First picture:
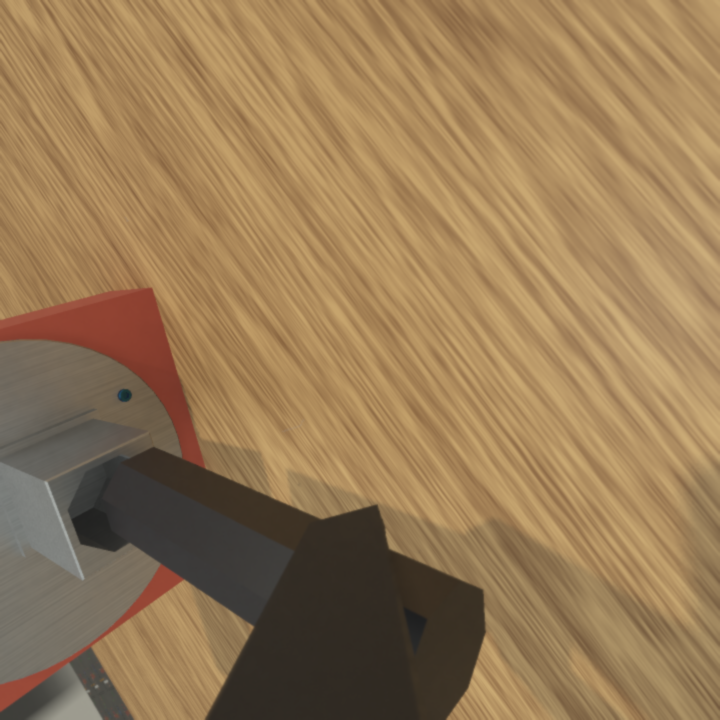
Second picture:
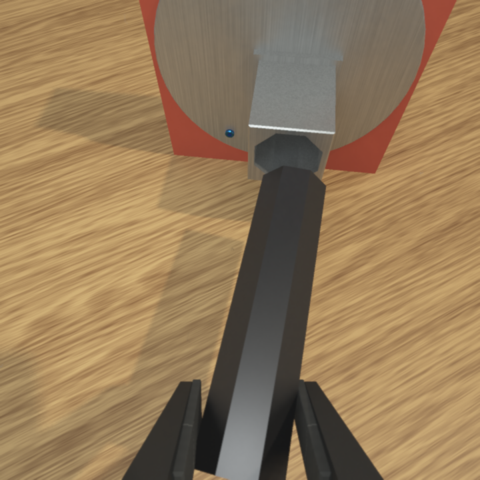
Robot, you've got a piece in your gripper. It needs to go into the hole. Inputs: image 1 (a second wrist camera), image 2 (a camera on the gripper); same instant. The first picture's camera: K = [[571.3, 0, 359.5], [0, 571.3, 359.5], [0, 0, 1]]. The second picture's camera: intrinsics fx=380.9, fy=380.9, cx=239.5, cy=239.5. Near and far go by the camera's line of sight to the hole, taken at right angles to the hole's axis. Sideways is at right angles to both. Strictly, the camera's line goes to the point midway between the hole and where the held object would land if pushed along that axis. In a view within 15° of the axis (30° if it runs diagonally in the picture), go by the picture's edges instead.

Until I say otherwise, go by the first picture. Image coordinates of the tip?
(147, 492)
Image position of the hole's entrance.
(118, 503)
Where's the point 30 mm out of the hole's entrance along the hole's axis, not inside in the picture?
(188, 531)
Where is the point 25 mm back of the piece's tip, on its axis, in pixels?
(210, 526)
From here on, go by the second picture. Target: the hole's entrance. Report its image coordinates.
(287, 158)
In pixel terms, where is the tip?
(292, 188)
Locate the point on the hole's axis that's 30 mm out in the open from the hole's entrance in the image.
(280, 236)
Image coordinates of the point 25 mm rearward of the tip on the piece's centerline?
(280, 254)
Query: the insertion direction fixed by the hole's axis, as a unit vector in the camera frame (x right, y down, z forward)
[0.13, -0.86, 0.49]
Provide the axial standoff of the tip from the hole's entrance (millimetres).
9.3
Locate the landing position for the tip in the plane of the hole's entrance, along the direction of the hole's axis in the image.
(294, 166)
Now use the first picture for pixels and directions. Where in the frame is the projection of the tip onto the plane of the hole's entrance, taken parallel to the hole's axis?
(127, 485)
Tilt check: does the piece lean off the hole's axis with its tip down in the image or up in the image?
up
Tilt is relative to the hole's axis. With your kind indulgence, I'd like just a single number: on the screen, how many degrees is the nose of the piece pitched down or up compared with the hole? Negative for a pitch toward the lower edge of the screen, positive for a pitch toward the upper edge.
+5°
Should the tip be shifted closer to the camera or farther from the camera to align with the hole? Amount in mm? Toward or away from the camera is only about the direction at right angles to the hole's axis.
0.2 mm closer
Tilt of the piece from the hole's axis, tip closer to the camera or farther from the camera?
closer
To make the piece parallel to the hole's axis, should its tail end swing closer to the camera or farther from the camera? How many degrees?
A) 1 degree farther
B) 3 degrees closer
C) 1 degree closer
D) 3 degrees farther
B
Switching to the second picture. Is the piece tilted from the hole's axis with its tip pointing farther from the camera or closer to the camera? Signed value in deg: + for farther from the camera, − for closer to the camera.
2
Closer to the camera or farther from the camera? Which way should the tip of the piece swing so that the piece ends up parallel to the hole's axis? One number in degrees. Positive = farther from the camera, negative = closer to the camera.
-2
